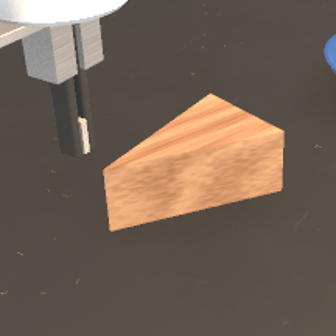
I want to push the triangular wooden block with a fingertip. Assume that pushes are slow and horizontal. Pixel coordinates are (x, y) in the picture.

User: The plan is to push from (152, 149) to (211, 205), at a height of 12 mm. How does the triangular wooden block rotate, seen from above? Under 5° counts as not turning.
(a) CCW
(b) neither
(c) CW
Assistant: a
